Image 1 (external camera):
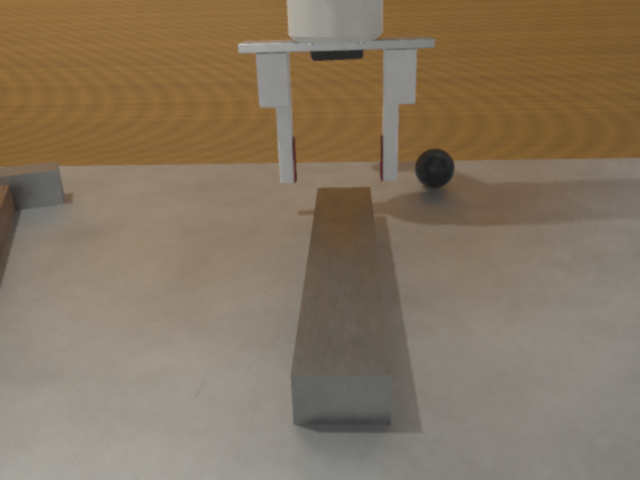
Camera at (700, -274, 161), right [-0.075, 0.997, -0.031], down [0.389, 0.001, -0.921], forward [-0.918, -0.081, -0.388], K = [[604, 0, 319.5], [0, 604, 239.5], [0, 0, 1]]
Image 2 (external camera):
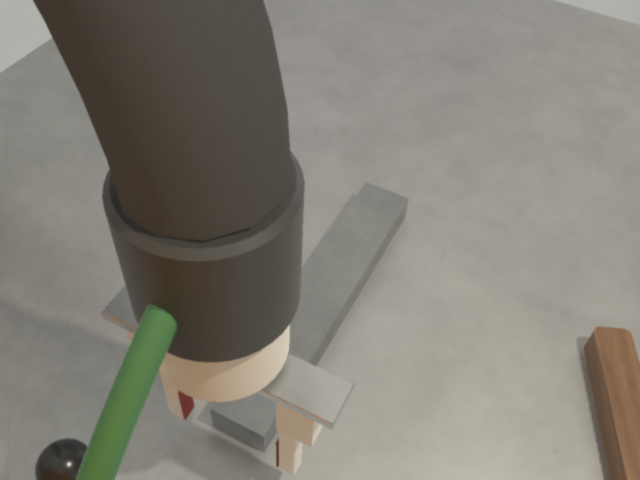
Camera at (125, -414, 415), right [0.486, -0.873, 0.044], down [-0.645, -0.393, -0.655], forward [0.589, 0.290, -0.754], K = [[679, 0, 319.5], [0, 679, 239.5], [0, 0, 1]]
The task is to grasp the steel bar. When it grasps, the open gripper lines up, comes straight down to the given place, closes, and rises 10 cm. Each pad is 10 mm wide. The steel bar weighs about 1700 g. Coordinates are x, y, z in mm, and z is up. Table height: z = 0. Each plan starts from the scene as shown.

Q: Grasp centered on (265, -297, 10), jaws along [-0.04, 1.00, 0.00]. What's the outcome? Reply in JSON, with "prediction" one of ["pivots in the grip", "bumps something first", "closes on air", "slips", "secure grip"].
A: {"prediction": "closes on air"}

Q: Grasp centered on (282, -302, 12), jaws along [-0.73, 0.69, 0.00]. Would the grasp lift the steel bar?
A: No.
